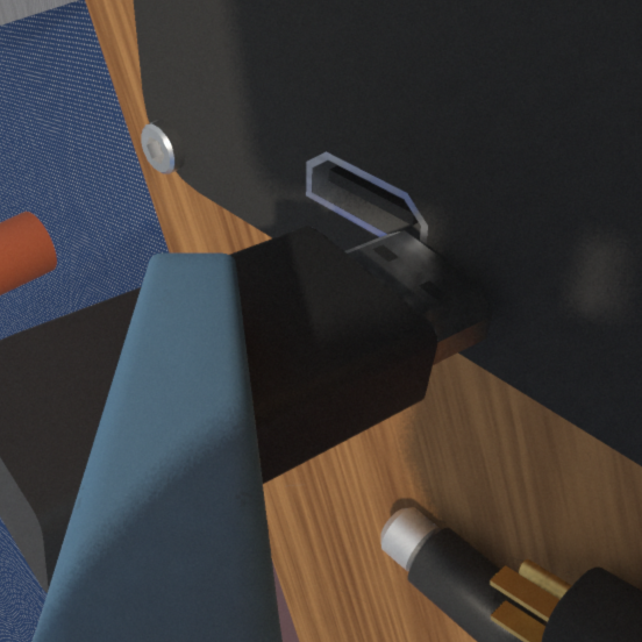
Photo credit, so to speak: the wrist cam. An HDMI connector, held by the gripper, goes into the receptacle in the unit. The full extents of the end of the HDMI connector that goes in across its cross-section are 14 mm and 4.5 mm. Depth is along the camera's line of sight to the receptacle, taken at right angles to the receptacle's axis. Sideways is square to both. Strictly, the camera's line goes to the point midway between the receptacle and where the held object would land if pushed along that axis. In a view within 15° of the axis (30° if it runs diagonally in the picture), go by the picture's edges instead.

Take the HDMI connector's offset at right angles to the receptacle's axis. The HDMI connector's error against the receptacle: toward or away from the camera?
Toward
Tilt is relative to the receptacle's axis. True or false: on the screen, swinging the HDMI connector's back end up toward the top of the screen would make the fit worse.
True
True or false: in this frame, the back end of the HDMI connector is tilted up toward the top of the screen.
True
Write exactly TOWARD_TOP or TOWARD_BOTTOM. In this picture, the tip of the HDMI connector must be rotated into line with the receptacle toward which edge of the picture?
TOWARD_TOP
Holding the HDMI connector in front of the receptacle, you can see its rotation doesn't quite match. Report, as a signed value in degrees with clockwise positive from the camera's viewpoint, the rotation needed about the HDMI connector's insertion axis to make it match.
-4 degrees
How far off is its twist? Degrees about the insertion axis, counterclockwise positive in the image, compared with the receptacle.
-4
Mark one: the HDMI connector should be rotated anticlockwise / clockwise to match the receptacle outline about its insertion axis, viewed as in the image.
anticlockwise
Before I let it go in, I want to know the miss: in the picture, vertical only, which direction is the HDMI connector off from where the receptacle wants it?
Down
